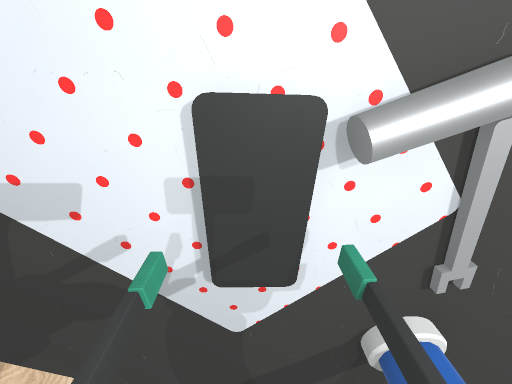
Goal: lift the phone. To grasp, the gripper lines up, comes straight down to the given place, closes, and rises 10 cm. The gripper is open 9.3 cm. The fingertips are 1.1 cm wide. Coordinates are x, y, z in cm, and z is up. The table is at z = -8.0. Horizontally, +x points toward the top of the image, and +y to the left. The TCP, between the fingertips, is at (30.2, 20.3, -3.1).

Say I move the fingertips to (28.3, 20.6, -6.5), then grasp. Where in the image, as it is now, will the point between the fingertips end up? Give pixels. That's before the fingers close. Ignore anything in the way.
(249, 240)

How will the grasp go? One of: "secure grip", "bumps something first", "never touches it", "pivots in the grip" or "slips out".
never touches it
